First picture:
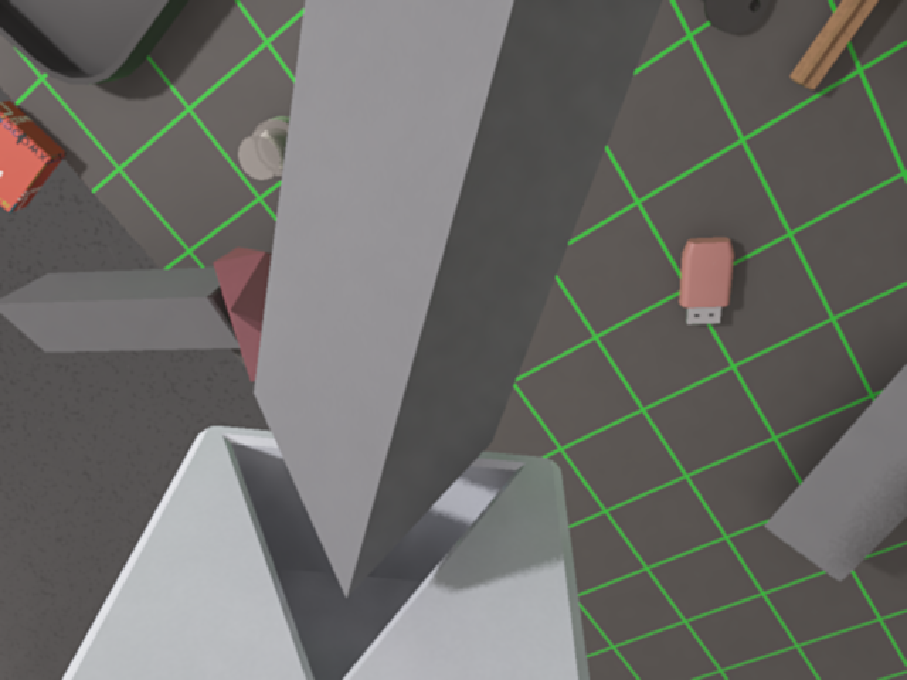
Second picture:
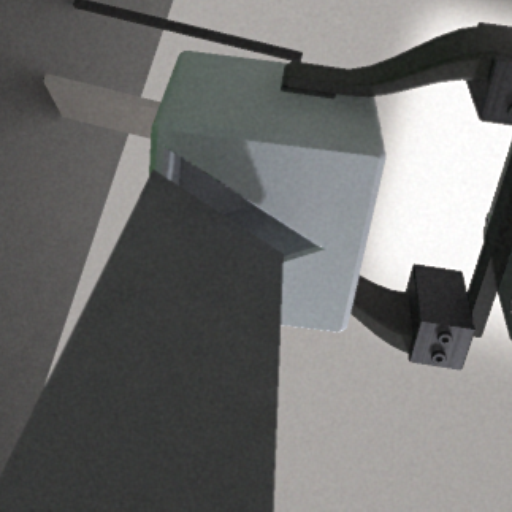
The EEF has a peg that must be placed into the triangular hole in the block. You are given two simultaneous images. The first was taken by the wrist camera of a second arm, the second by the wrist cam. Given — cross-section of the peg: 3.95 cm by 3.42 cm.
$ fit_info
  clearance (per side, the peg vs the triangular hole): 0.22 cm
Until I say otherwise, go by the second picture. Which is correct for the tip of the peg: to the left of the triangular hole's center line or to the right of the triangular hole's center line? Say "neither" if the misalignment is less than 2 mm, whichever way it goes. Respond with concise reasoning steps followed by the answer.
Tip at (195, 243), triangular hole at (214, 235)
Gap along the axis ≈ 4.2 mm
Pushed straight in, it lands at (197, 233)
Its miss has a component of 17.6 px left
Scale that way ≈ 3.83 px/mm
Offset = 17.6 / 3.83 = 4.6 mm
=> left

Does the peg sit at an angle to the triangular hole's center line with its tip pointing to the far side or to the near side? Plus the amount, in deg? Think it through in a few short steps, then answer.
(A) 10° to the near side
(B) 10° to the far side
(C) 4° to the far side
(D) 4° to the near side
If it were straight, the peg would be seen about 38° from end-on
It's seen about 28° from end-on
Its rear end leans 38 - 28 = 10° to the near side, so its tip points to the far side
=> B

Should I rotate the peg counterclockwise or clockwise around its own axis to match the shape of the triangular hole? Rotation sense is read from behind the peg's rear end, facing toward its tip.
clockwise

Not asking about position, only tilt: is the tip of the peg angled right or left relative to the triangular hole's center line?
right

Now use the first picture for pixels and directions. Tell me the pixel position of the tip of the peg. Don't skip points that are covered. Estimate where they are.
(366, 472)

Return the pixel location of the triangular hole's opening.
(360, 515)

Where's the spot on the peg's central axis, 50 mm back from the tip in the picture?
(451, 148)

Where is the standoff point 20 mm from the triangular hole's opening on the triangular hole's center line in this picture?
(363, 408)

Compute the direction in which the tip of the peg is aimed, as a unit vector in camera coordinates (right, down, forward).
[-0.26, 0.82, 0.51]

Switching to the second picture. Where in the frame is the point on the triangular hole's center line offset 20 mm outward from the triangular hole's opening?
(205, 285)

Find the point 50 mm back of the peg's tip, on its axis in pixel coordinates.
(161, 363)

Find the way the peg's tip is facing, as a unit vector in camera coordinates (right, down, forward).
[0.05, -0.32, 0.95]

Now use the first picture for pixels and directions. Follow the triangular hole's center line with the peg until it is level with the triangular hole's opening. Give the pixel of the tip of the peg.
(365, 492)
